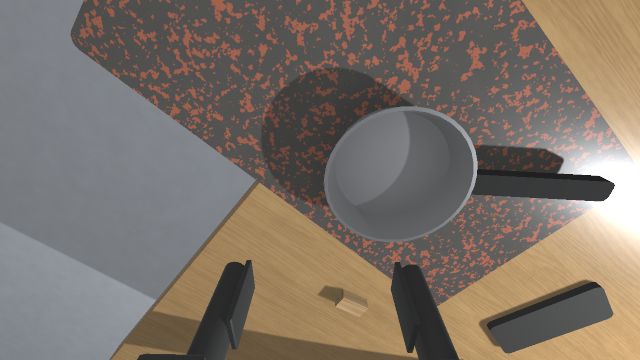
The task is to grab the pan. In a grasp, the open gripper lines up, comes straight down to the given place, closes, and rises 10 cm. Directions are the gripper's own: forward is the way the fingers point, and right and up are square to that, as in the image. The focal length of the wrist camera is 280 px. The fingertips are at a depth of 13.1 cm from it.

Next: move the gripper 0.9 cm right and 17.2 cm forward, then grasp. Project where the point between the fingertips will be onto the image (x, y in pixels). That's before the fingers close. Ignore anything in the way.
(333, 148)

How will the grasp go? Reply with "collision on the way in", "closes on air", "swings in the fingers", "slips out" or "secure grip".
swings in the fingers
